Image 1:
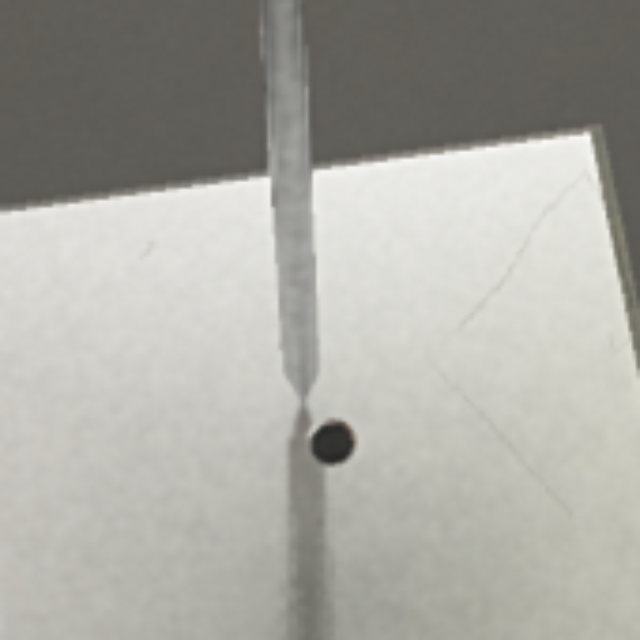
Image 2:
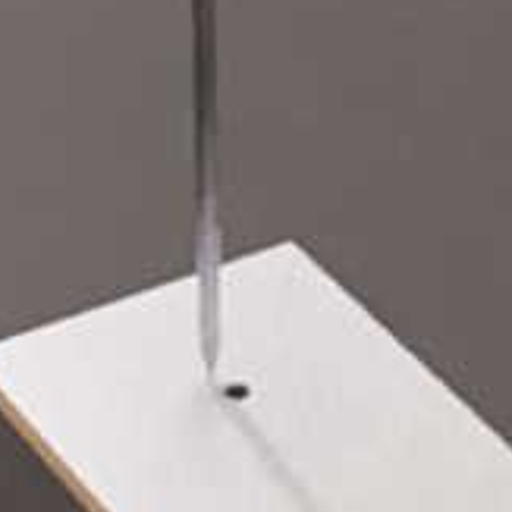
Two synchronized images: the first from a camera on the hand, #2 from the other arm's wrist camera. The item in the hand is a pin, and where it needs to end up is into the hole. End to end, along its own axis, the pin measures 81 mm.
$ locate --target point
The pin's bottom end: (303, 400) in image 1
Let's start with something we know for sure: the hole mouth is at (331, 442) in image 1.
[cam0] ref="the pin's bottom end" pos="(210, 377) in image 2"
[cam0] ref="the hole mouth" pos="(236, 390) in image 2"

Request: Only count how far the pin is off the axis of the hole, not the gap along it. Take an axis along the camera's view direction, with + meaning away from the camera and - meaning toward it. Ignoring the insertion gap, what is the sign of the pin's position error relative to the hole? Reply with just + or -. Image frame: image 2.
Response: +
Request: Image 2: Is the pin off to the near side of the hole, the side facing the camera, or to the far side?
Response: far
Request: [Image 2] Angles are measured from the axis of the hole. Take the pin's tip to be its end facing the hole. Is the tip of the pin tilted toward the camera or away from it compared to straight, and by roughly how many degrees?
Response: Toward the camera, 10°
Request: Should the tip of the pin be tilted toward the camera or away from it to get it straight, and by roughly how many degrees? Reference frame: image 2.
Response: Away from the camera, 10°
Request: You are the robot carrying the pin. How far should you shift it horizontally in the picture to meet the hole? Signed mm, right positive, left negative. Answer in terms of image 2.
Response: +2.3 mm
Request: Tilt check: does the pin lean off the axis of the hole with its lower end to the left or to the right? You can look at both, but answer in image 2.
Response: right
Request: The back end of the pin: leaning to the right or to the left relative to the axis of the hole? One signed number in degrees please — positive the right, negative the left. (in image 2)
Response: -5
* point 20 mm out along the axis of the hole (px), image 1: (320, 274)
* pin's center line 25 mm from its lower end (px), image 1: (285, 74)
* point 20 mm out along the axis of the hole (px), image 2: (255, 197)
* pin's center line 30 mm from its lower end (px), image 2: (204, 46)
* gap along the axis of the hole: 0.2 mm
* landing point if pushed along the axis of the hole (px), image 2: (210, 378)
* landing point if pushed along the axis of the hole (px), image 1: (303, 401)
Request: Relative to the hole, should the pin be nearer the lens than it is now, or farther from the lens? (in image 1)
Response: Nearer
